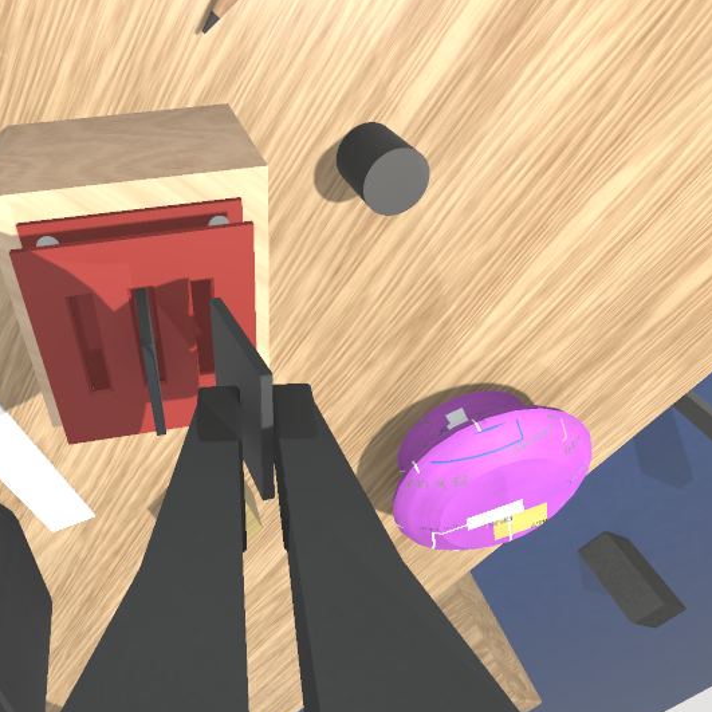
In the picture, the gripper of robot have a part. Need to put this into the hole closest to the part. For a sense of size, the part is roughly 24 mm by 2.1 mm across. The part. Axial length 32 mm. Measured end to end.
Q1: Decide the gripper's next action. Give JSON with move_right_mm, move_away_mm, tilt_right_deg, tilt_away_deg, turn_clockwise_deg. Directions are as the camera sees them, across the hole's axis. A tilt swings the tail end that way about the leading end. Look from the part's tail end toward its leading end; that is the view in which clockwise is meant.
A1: {"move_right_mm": -1.7, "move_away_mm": 5.5, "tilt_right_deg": -7, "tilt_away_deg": 8, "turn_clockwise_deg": -2}
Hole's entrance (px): [205, 331]
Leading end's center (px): [218, 352]
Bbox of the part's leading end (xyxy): [209, 296, 226, 403]
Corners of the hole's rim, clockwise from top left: [190, 283], [210, 280], [217, 374], [200, 377]
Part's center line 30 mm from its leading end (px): [263, 434]
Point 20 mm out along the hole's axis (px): [218, 386]
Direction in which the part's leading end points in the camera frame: [-0.25, -0.47, 0.85]
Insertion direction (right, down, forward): [-0.16, -0.62, 0.77]
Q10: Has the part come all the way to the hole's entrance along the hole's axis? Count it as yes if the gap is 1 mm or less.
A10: No
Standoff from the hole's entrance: 16 mm
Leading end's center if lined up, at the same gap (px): [215, 375]
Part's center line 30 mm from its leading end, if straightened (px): [247, 460]
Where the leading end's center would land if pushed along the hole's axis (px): [207, 310]
